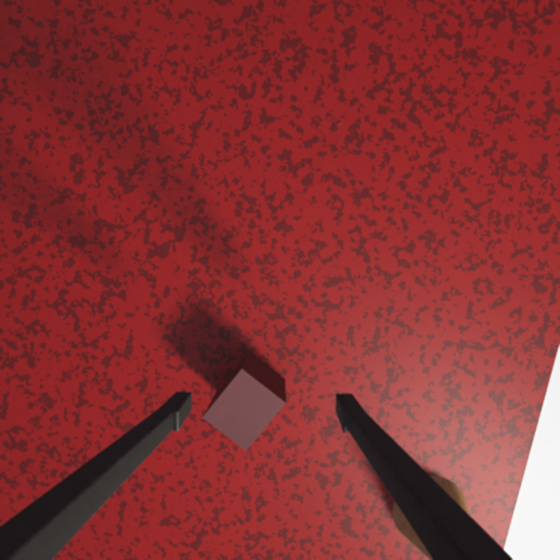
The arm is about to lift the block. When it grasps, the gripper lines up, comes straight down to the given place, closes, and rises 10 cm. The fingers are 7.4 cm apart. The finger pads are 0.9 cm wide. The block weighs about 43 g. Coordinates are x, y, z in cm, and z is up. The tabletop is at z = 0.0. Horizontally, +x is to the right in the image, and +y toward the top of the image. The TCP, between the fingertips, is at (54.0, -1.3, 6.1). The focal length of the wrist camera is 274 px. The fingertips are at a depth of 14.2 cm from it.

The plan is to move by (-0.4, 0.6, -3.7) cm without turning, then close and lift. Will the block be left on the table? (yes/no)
yes

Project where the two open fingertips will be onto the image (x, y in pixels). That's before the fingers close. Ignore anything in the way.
(205, 362) and (319, 363)

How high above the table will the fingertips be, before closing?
2.4 cm
